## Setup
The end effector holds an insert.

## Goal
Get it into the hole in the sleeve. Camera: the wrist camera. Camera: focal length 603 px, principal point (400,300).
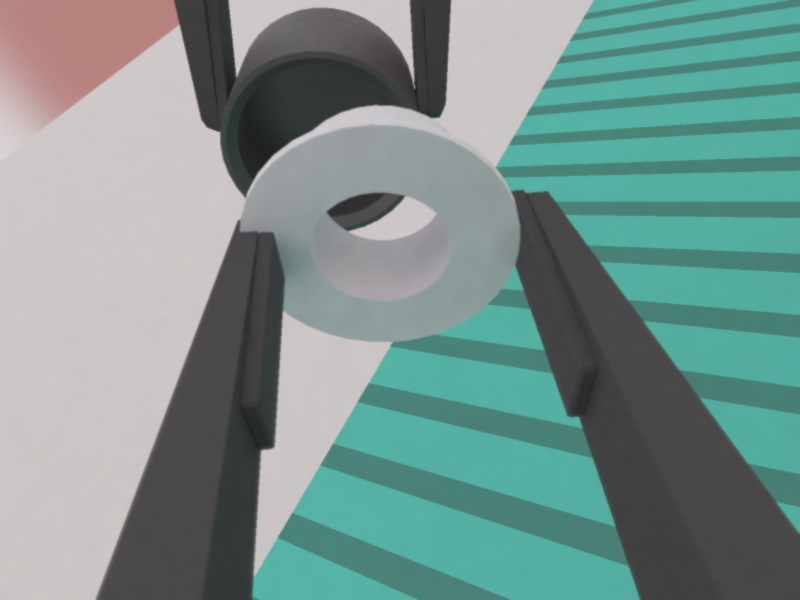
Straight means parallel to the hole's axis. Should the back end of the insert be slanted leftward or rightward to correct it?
It should be slanted rightward.
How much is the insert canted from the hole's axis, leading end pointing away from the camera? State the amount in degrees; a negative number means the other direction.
-2.5
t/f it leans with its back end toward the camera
false
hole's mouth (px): (322,152)
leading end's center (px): (381,191)
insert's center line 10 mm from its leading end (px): (381,224)
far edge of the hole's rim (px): (322,221)
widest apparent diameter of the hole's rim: 171 px
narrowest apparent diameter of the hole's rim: 151 px
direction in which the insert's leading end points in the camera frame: [-0.01, -0.71, 0.71]
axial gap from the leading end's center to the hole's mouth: 14.6 mm
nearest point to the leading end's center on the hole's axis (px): (318,191)
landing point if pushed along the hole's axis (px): (380,152)
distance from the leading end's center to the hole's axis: 11.7 mm
